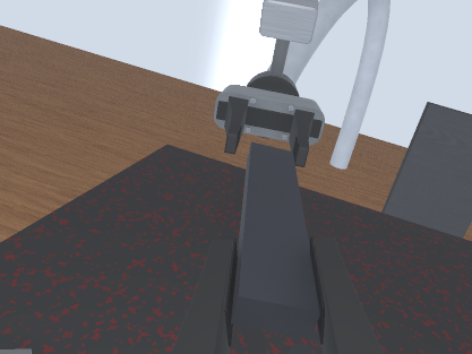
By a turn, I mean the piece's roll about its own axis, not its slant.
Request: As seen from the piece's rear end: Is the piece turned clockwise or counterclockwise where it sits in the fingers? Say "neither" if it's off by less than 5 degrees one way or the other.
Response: Clockwise
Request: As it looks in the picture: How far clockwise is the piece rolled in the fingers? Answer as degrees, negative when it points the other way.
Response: +16
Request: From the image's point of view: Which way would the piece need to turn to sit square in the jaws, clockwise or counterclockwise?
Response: Counterclockwise
